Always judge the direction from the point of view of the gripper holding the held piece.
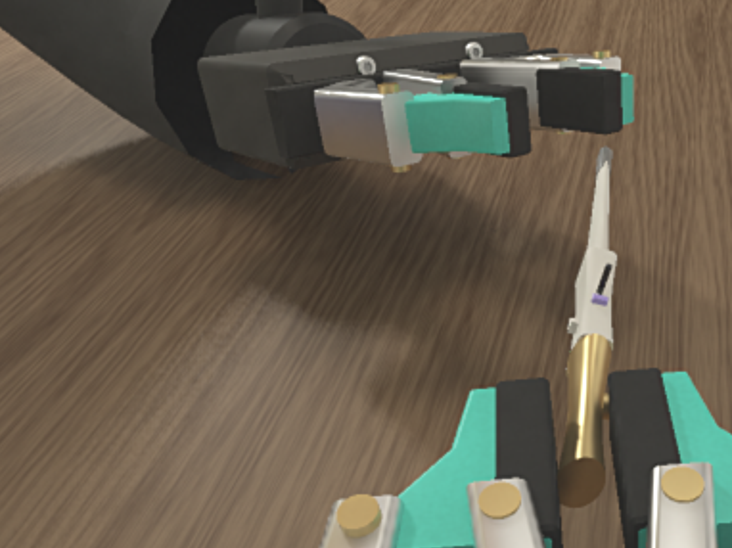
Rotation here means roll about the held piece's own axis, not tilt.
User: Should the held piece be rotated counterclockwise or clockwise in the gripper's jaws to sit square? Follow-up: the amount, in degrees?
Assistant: 18° counterclockwise
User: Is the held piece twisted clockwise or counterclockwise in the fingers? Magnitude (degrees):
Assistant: 18° clockwise
